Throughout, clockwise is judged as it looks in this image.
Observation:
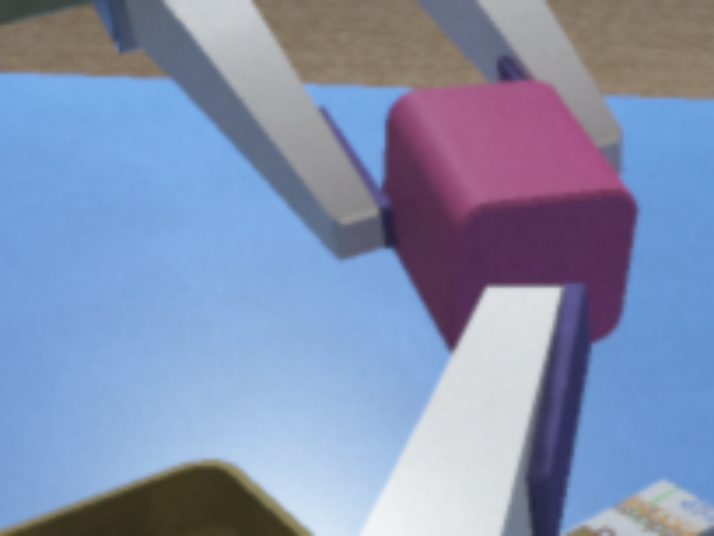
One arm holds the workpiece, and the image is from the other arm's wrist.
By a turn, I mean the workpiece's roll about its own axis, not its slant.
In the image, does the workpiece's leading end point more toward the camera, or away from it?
toward
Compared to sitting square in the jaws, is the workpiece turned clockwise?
yes
